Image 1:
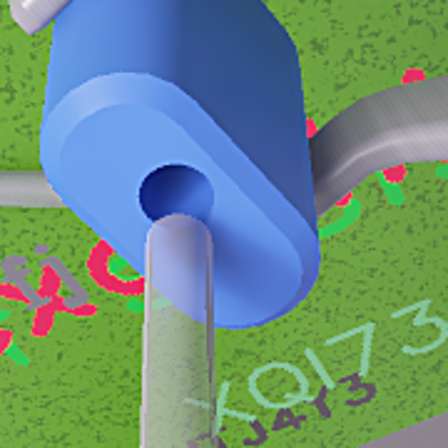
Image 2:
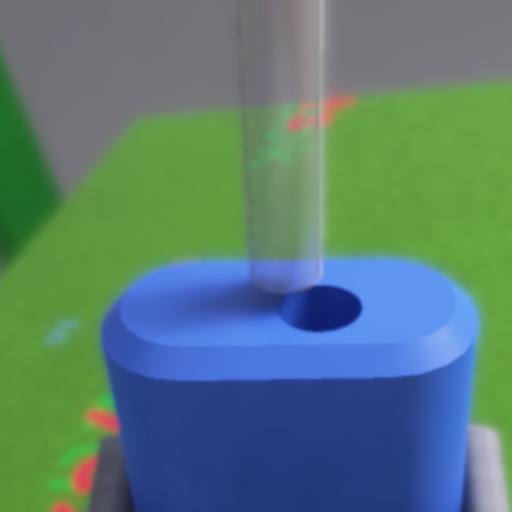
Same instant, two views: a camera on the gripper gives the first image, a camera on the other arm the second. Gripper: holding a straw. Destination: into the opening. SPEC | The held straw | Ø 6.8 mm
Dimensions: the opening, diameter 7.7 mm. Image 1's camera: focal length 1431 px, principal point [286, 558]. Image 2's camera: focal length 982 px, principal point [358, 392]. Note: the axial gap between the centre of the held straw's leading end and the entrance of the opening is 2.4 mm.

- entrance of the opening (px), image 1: [176, 197]
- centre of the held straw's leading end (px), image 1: [179, 243]
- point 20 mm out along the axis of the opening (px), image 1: [175, 321]
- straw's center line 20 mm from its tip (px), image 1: [179, 363]
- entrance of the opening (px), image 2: [319, 307]
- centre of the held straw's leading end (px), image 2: [285, 271]
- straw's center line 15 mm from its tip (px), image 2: [281, 114]
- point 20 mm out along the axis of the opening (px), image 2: [312, 92]
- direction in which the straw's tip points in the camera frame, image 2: [-0.03, 0.76, 0.65]
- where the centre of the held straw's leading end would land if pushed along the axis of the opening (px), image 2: [286, 294]
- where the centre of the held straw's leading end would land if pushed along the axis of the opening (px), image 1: [179, 229]
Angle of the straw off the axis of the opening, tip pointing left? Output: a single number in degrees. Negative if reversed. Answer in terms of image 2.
2
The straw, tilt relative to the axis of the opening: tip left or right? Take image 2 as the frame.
left
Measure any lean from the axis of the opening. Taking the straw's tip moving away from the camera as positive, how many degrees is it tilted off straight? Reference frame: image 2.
2°
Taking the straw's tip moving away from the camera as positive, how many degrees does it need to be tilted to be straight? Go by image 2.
-2°
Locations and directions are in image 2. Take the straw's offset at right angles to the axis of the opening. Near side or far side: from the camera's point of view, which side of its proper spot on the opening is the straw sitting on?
Far side
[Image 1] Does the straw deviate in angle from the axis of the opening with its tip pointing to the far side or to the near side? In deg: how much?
far side, 2 degrees
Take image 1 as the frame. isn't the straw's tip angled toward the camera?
no
